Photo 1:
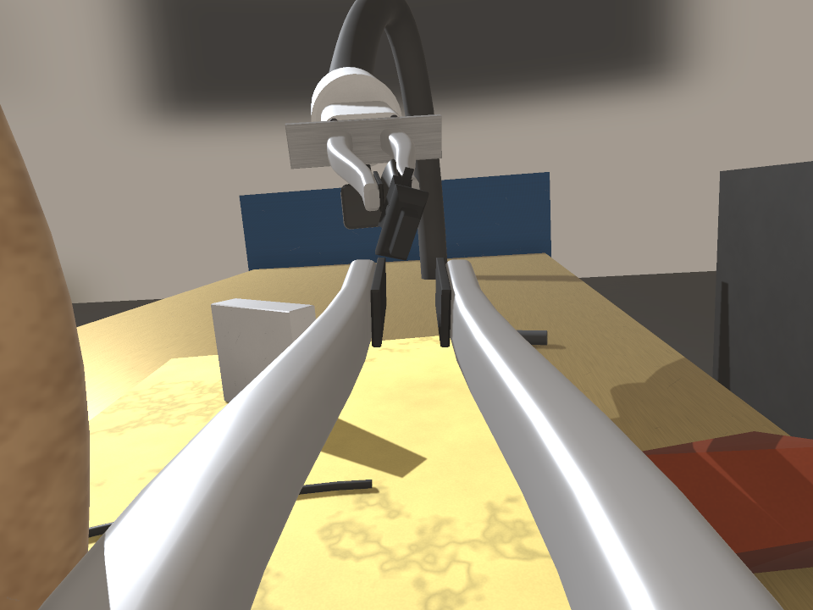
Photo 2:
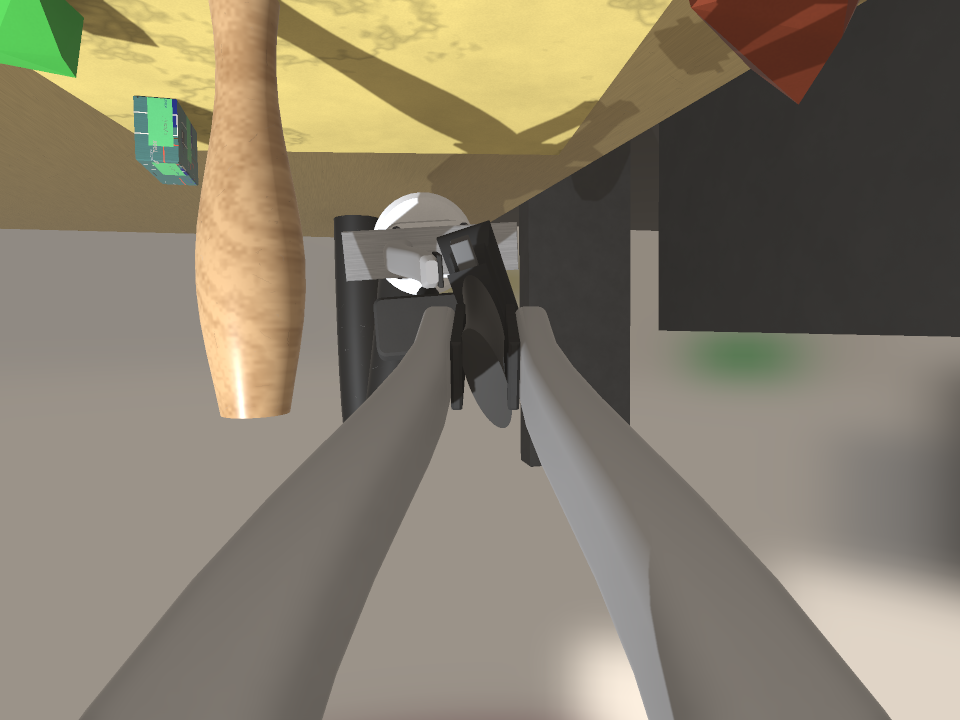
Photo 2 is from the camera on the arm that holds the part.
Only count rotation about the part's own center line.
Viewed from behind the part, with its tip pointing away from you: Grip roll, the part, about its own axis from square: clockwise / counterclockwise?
Counterclockwise
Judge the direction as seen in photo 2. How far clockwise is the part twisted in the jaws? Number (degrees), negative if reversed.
-18
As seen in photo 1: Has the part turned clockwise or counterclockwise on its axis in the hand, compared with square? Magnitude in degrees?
18° clockwise
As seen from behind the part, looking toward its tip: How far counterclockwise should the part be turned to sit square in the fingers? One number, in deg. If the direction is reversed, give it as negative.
-18
